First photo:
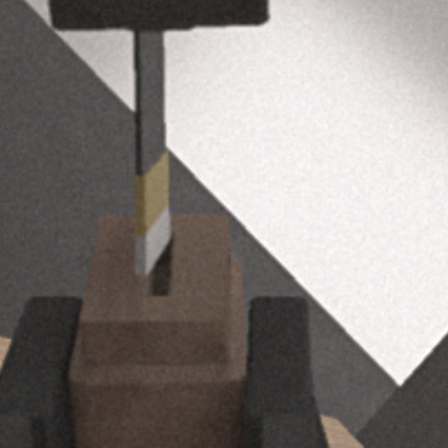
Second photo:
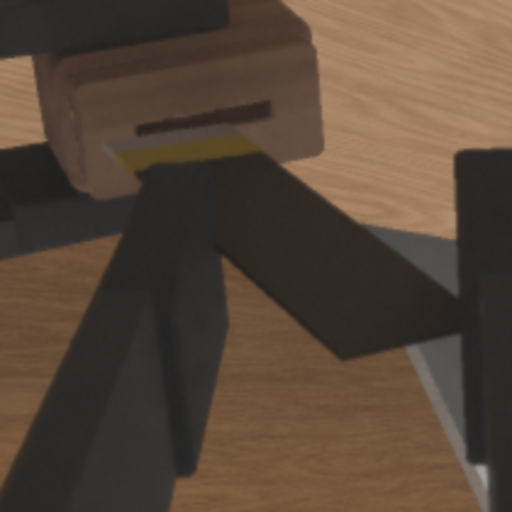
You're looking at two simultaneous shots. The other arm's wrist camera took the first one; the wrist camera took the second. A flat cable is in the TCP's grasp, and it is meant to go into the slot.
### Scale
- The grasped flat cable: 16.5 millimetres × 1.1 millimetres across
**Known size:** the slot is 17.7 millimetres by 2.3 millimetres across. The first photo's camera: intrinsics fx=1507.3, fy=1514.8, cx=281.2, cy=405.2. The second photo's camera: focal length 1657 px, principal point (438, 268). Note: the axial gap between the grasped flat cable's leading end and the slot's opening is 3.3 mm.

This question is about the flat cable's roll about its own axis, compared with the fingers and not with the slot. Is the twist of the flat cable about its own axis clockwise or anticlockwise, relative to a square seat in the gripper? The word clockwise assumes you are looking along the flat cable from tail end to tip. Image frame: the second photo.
clockwise
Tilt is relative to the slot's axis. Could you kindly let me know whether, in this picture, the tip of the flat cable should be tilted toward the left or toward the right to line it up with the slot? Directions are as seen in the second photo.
The tip should be tilted toward the right.
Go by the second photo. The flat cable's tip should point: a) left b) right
b
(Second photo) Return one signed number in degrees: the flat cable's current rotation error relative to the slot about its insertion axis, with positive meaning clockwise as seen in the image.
6
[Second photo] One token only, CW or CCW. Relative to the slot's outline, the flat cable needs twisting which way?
CCW
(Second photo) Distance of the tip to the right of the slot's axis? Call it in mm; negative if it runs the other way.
-5.9
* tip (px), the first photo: (153, 256)
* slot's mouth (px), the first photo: (160, 263)
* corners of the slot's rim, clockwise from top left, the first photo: (153, 234), (173, 234), (168, 295), (146, 295)
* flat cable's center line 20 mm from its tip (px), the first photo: (150, 64)
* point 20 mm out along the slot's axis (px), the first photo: (153, 85)
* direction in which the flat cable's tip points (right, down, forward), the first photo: [-0.01, 0.95, 0.32]
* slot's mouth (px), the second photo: (205, 121)
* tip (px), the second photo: (166, 136)
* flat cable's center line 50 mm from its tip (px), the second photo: (367, 300)
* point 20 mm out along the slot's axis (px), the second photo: (252, 180)
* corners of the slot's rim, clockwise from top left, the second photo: (135, 126), (271, 100), (273, 117), (137, 143)
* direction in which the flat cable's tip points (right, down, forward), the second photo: [-0.53, -0.39, 0.76]
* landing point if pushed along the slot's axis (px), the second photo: (159, 127)
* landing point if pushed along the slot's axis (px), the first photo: (154, 284)
